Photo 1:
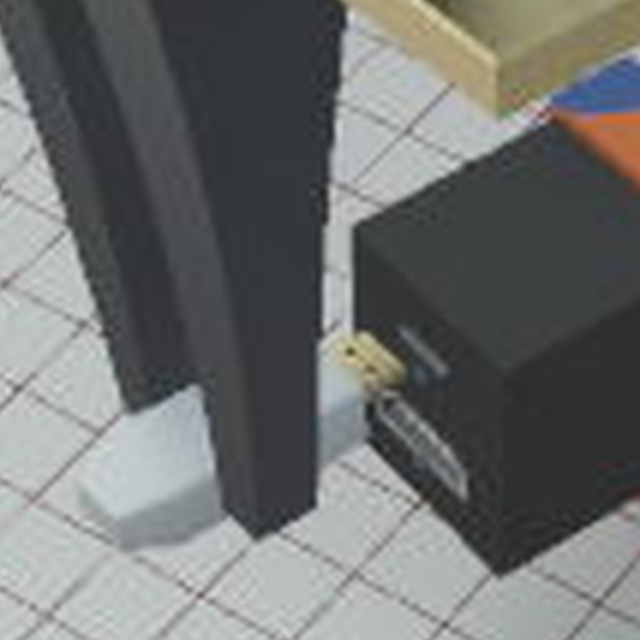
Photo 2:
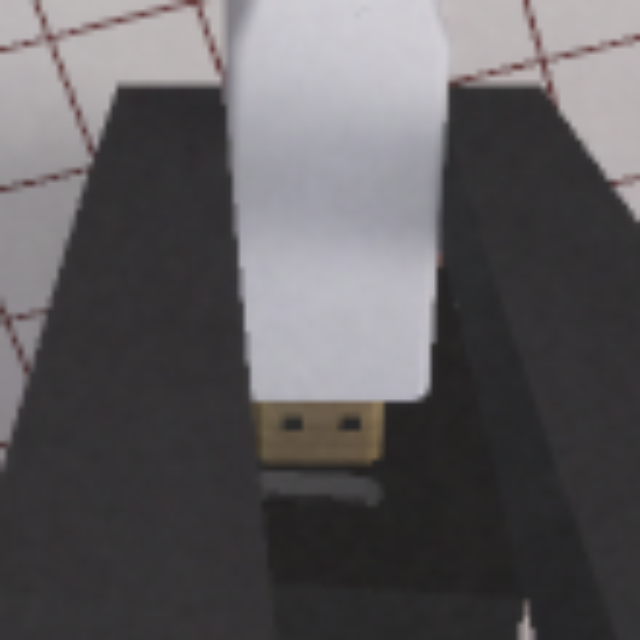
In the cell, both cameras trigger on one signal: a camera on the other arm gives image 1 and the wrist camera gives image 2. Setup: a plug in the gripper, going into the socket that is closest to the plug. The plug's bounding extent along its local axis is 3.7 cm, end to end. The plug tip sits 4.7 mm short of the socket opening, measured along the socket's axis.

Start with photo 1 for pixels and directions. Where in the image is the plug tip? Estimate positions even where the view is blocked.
(385, 354)
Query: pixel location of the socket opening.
(420, 347)
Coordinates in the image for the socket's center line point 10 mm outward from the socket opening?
(346, 389)
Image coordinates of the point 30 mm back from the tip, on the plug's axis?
(155, 482)
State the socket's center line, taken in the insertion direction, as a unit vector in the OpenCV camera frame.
[0.83, -0.47, 0.32]
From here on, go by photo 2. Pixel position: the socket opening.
(315, 489)
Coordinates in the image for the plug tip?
(317, 452)
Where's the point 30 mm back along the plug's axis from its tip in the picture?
(334, 36)
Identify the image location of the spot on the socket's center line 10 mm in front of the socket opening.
(320, 363)
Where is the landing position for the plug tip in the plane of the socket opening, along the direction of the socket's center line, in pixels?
(314, 510)
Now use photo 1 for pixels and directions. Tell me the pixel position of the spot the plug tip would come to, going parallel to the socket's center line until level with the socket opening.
(420, 335)
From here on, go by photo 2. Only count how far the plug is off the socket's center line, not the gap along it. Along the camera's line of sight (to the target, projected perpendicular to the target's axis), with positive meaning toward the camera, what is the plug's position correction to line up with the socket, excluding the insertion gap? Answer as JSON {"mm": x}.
{"mm": -2.0}
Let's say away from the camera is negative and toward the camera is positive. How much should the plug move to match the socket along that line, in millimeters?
-2.0 mm
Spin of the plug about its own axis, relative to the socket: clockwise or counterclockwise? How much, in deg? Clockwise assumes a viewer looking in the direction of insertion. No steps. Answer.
counterclockwise, 4.6°
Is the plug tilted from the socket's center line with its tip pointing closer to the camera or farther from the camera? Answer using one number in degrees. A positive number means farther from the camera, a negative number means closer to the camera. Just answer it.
0.0
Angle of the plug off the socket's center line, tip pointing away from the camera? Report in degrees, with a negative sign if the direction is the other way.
0.0
